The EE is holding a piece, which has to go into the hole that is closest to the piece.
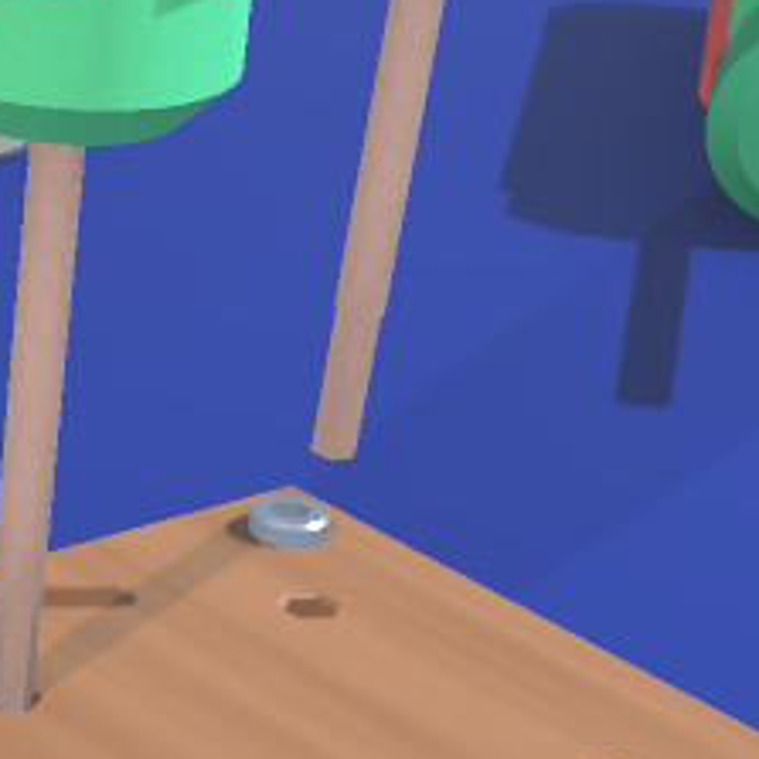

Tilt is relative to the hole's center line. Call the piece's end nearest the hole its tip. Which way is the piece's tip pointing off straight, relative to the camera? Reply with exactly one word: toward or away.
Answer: away

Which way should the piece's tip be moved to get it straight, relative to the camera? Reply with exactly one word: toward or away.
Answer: toward

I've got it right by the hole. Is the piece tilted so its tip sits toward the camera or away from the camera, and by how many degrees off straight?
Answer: Tip away from the camera, 2°

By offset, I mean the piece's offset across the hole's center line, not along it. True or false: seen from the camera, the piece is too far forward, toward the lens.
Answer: False

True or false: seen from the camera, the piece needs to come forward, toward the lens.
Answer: True

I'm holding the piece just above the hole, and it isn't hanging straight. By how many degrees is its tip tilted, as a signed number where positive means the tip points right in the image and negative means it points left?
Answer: -3°

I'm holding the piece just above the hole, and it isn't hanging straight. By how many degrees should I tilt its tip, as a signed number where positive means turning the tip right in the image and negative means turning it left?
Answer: 3°

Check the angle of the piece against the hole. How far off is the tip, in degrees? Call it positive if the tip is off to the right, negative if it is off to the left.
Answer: -3°
